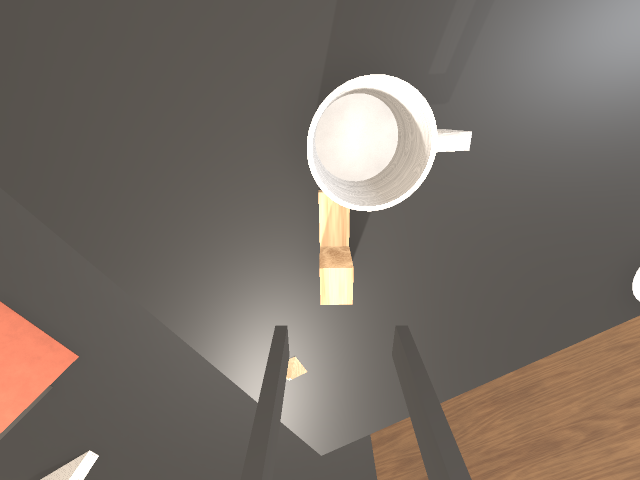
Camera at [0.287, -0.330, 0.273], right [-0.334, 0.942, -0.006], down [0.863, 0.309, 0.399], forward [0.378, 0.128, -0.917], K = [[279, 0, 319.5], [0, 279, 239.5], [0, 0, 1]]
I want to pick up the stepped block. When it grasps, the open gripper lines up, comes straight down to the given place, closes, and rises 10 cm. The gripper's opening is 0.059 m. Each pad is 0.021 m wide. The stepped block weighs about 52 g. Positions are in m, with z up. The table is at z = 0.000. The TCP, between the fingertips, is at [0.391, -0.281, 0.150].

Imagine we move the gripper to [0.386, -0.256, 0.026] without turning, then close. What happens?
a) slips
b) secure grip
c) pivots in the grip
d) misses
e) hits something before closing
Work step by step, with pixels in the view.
Open fingertips: [329, 250] and [389, 250]
Their height above the table: 0.026 m
Way in: a finger hits the stepped block at [323, 267].
Answer: e

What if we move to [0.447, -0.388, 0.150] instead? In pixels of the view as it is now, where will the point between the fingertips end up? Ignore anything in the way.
[138, 359]

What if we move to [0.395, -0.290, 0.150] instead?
[324, 340]

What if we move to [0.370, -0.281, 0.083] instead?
[345, 254]

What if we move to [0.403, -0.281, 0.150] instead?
[333, 354]
